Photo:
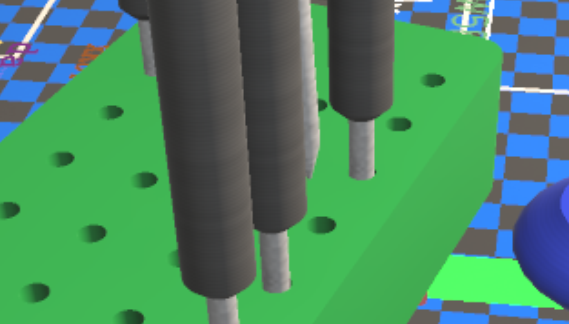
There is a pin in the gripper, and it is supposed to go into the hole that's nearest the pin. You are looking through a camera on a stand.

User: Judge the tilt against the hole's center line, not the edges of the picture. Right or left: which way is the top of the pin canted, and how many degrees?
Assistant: Left, 2 degrees

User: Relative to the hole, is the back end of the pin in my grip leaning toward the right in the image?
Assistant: No

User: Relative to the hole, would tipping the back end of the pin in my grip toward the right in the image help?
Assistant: Yes

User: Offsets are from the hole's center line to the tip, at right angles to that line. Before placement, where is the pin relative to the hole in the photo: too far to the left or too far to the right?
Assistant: It's too far to the left.

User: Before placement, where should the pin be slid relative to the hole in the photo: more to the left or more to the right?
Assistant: It should be slid more to the right.

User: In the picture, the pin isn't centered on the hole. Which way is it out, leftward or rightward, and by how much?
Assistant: Leftward, 1.5 mm

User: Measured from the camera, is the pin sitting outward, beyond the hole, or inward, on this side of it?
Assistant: Outward
